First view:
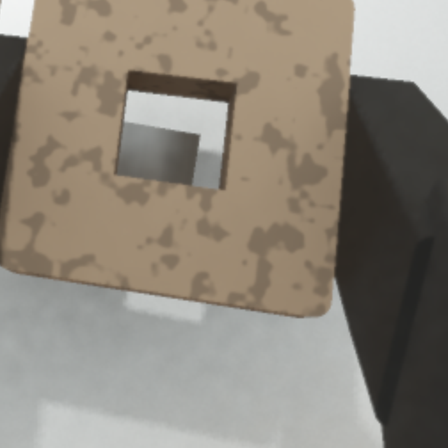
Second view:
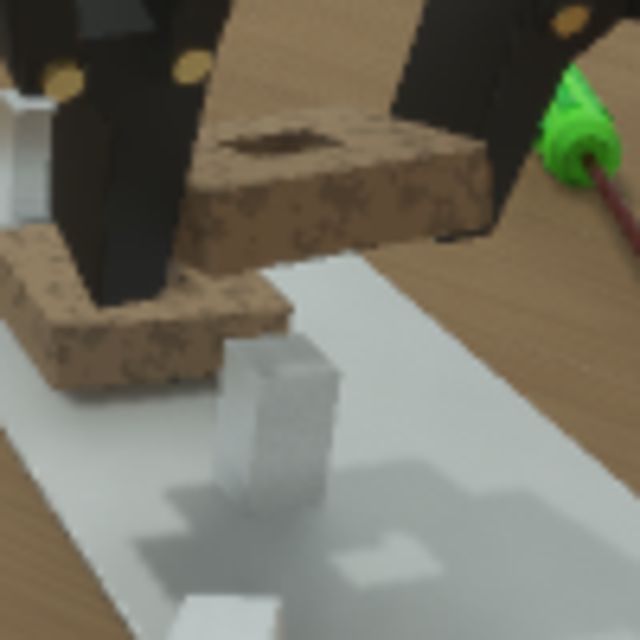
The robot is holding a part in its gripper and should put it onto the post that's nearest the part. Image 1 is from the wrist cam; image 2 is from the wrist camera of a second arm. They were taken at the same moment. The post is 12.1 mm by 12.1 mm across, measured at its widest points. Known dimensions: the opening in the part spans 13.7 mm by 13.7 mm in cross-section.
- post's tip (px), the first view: [155, 166]
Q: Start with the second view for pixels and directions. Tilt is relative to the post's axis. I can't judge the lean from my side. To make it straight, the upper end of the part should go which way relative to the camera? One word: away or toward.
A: toward
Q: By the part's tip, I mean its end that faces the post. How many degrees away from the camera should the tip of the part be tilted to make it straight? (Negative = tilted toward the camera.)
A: 7°
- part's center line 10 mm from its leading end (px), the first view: [175, 130]
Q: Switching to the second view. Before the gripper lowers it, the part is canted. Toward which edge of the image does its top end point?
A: Left
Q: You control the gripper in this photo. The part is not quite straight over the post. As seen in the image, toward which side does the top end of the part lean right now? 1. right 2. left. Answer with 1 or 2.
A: 2
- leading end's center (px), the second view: [285, 222]
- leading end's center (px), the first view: [171, 145]
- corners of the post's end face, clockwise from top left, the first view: [123, 121], [200, 134], [187, 211], [110, 197]
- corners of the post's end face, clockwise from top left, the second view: [225, 340], [304, 333], [342, 371], [260, 379]
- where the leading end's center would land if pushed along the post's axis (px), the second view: [270, 345]
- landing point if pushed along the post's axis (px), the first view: [157, 143]
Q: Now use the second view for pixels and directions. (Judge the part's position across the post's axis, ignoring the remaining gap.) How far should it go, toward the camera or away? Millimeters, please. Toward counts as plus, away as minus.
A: +3.0 mm
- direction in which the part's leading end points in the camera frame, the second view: [0.02, 0.95, 0.32]
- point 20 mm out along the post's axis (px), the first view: [171, 171]
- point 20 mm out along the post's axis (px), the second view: [300, 219]
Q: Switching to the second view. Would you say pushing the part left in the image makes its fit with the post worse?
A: Yes
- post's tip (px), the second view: [283, 355]
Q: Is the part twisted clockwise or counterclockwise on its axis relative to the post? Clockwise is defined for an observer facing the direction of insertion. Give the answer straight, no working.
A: counterclockwise
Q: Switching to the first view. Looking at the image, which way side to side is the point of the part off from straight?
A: Right
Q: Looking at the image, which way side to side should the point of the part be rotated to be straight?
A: Left
